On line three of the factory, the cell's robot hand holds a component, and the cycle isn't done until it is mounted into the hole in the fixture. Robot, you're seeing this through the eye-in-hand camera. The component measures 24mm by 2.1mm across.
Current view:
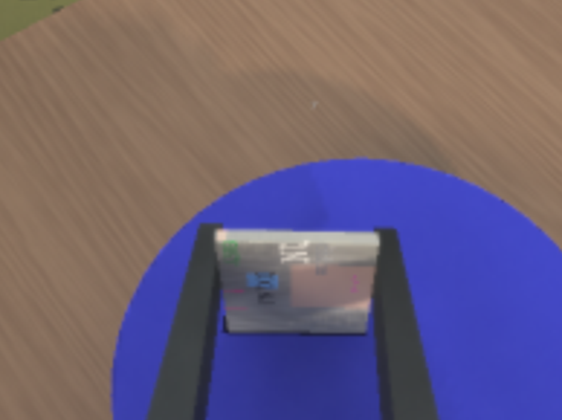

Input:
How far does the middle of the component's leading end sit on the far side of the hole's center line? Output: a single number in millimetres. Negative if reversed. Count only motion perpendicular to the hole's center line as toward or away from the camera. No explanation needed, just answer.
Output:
-0.3

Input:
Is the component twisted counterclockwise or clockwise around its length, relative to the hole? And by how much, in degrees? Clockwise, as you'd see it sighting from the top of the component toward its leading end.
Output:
0°

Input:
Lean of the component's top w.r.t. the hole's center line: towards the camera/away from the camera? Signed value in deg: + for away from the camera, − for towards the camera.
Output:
0
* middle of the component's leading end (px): x=297, y=327
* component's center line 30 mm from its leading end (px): x=297, y=243
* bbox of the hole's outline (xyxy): [222, 315, 366, 336]
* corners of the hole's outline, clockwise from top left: x=223, y=315, x=366, y=318, x=366, y=336, x=222, y=333
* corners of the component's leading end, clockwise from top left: x=229, y=320, x=365, y=322, x=365, y=333, x=228, y=331
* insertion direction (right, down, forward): [-0.04, 0.49, 0.87]
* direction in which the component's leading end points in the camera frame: [-0.03, 0.50, 0.87]
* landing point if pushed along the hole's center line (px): x=297, y=327
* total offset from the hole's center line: 0.5 mm
